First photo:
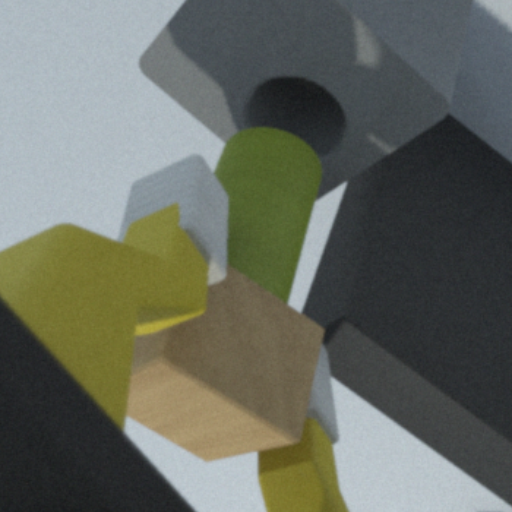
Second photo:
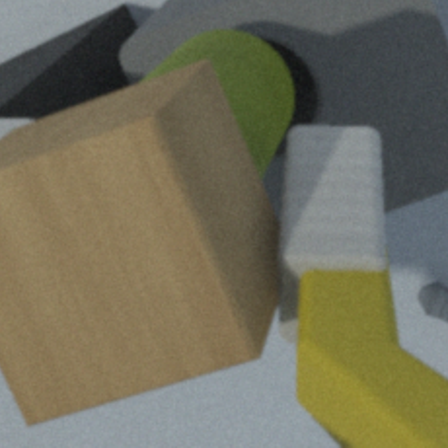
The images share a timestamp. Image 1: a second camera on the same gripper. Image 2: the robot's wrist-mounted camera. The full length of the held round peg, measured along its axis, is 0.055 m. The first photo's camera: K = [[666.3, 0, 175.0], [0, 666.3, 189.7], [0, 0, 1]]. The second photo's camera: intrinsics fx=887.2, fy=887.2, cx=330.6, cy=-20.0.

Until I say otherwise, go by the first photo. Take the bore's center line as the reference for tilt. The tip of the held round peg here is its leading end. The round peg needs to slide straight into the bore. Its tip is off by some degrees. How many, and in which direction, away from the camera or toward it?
4 degrees, toward the camera.
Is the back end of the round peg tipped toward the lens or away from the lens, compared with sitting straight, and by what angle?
Away from the lens, 4°
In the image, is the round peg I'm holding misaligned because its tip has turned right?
No
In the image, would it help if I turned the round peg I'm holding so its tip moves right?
Yes
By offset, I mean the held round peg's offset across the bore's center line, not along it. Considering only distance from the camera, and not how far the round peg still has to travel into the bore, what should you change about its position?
Move it closer to the camera
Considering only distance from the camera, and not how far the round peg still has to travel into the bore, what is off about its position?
It is too far from the camera
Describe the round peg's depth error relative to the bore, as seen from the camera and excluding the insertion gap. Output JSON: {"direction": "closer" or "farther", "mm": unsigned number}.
{"direction": "farther", "mm": 5}
